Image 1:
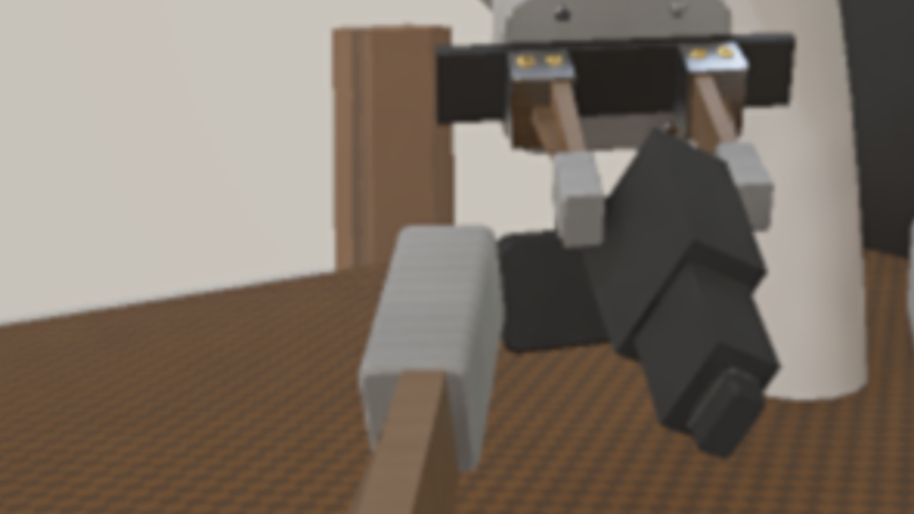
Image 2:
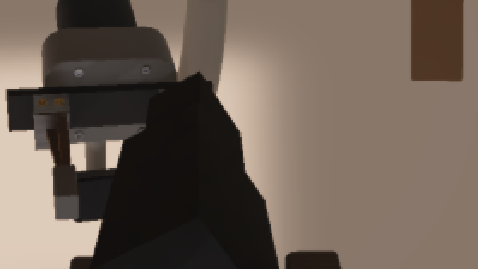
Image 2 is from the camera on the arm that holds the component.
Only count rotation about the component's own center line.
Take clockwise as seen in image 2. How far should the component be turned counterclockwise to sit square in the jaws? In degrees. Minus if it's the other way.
-30
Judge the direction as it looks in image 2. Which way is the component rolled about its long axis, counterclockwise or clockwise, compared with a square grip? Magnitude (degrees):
counterclockwise, 30 degrees
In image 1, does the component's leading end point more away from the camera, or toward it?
toward
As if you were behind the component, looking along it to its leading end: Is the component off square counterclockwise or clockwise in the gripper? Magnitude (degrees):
counterclockwise, 30 degrees
